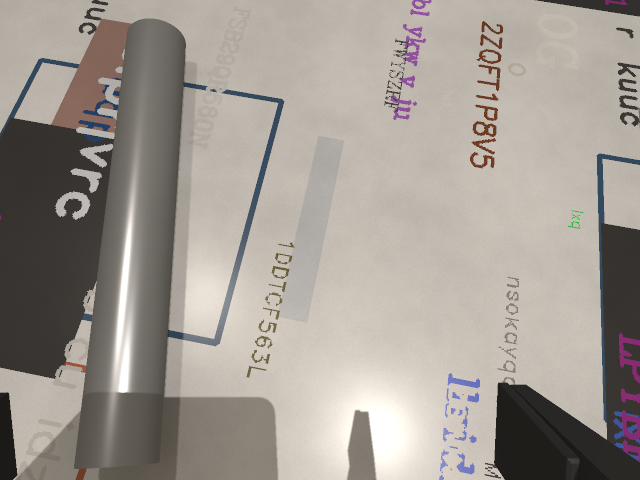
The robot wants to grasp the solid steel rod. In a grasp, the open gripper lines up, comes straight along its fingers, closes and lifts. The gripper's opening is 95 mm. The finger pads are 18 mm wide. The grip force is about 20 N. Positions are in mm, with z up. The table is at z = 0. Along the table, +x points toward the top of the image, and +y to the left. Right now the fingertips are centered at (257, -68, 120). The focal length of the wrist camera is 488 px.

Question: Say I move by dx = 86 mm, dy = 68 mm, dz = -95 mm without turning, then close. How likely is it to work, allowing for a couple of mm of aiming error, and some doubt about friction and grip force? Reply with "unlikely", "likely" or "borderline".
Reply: unlikely
